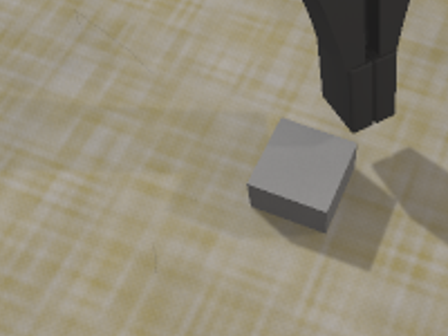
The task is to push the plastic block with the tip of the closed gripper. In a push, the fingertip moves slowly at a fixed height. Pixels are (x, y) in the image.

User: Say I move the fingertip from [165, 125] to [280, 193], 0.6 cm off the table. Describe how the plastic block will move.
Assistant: It slides, and turns counterclockwise by about 50° (seen from above).
